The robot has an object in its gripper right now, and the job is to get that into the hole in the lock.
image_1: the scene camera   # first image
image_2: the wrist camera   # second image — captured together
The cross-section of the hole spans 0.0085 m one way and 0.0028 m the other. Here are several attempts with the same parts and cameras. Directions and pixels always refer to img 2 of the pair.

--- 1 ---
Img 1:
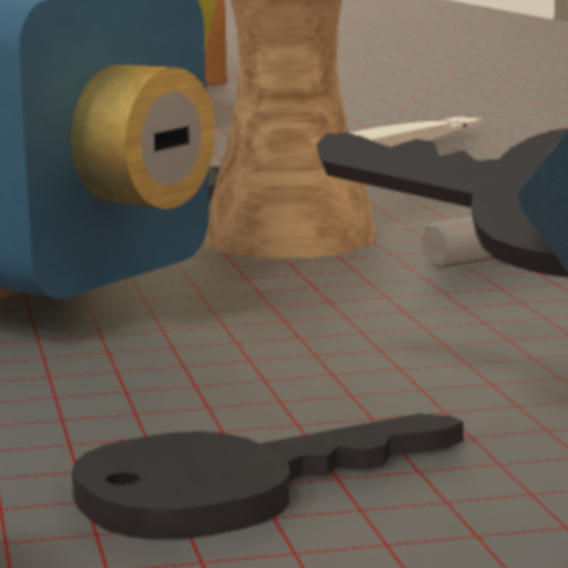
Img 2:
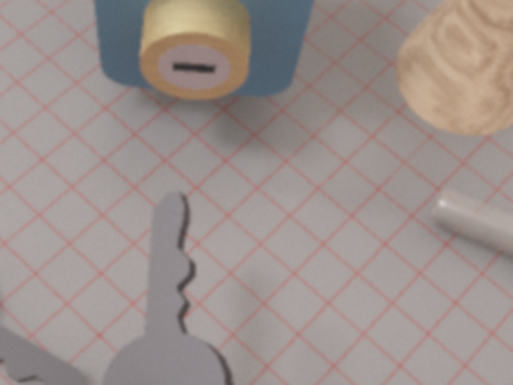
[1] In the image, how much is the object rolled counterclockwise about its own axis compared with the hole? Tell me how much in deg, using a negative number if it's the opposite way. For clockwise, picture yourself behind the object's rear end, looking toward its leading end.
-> 29
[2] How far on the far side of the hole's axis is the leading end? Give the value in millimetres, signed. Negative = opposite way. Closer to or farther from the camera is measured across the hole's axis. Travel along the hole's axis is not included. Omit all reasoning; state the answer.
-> -1.2
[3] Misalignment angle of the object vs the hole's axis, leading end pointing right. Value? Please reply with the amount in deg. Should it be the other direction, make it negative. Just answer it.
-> -1

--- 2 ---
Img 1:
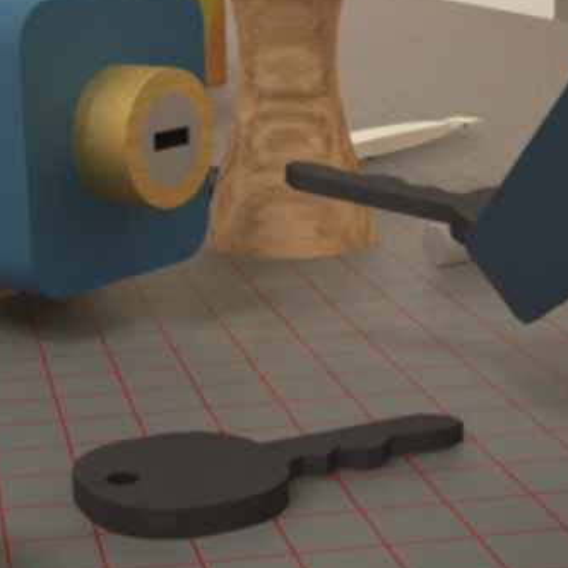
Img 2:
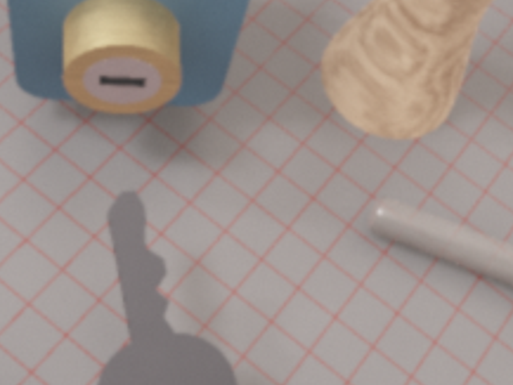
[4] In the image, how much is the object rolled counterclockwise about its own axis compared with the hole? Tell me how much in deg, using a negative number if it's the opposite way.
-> 1
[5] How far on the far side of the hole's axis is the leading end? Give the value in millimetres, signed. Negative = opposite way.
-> 3.4
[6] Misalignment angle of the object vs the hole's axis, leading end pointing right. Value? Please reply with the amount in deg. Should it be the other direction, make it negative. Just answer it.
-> -10
